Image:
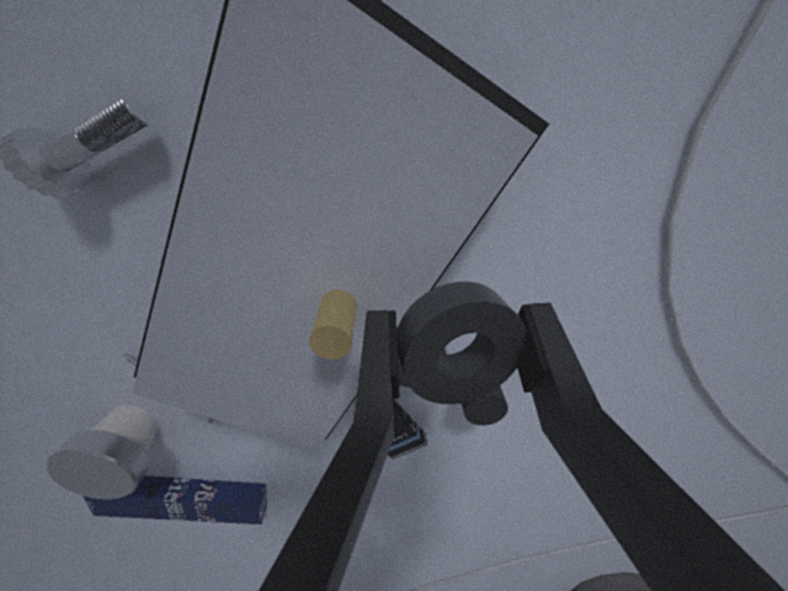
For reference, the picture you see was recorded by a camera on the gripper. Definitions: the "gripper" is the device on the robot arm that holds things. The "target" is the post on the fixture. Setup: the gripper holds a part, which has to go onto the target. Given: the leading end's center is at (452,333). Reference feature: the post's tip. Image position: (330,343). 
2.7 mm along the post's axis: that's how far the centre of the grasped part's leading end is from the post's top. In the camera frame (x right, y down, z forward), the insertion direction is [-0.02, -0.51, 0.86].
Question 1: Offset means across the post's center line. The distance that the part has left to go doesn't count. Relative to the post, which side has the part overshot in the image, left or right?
Right
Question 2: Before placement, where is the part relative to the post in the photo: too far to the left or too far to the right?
It's too far to the right.
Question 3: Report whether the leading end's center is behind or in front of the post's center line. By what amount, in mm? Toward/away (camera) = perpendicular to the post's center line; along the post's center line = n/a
In front, 4.4 mm
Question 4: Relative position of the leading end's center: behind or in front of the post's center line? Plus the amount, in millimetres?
In front, 4.4 mm
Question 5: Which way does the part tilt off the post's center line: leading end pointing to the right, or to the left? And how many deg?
Left, 11°
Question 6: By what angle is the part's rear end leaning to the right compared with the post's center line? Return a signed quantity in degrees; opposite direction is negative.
+11
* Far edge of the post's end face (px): (332,359)
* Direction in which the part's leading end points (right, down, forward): [-0.21, -0.49, 0.85]
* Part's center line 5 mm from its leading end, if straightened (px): (456,346)
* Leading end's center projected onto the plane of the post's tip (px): (450,326)
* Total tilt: 11°
